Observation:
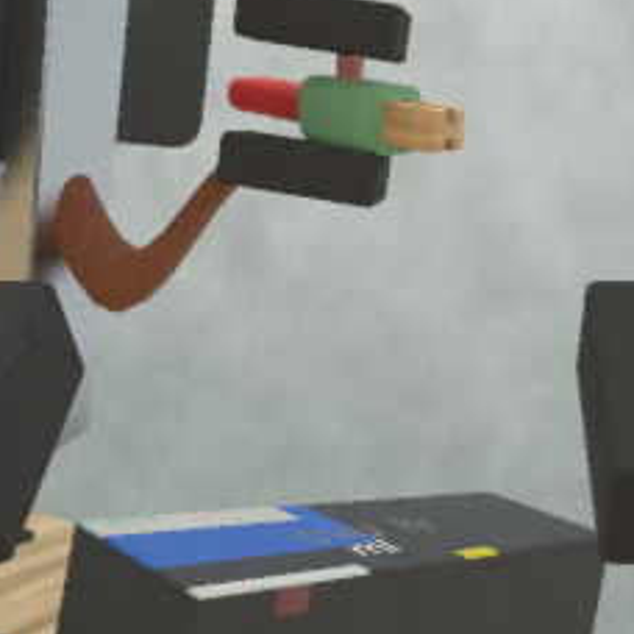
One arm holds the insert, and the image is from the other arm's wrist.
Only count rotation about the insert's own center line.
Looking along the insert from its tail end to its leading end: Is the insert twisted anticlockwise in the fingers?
no
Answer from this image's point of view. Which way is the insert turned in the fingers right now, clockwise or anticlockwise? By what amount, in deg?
anticlockwise, 9 deg
